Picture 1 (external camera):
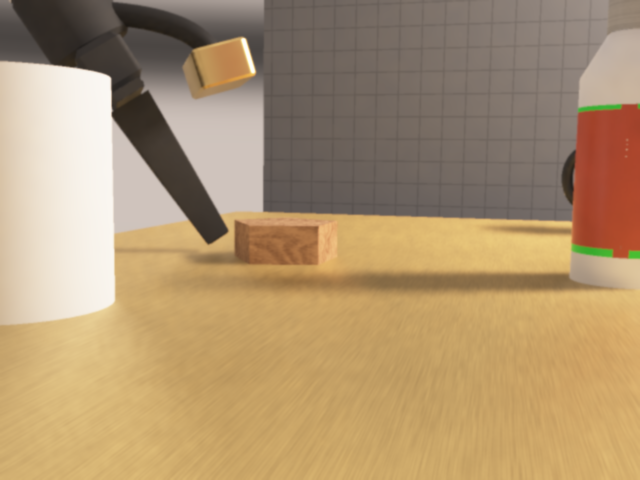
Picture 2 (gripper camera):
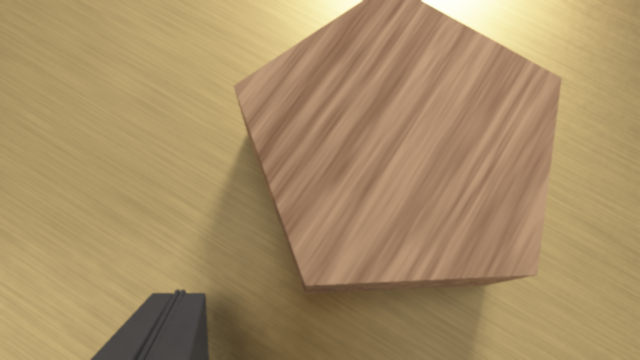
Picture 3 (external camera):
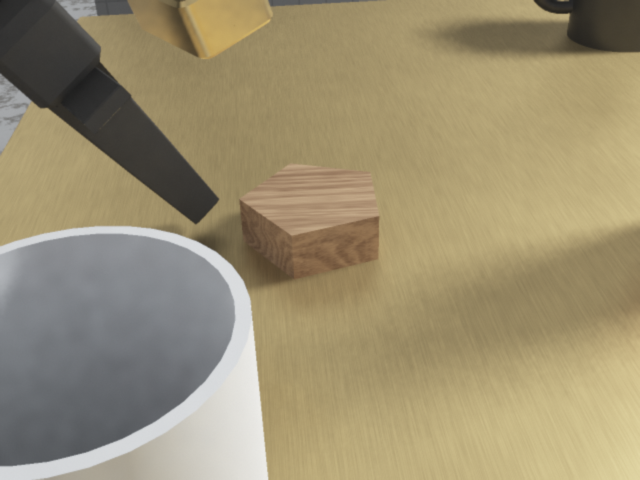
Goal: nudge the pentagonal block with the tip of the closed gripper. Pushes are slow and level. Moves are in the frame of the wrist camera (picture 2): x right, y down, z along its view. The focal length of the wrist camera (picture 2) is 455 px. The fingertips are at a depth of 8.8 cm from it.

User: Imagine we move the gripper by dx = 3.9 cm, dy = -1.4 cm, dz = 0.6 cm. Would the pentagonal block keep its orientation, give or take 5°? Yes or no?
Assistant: No

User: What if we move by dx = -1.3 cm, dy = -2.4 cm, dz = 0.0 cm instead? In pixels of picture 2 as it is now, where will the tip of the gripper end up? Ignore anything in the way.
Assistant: (115, 201)

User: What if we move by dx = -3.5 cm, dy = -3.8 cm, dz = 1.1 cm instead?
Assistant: (36, 137)
